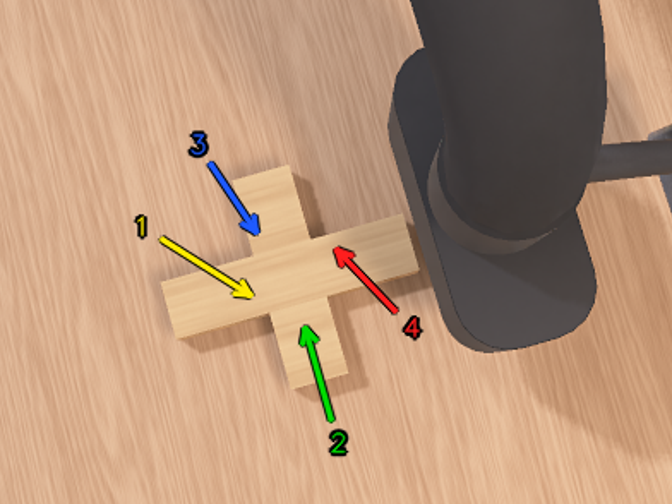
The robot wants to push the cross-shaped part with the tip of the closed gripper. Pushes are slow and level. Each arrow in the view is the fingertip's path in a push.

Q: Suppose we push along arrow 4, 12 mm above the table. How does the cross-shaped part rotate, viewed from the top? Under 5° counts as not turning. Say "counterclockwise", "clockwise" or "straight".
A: counterclockwise
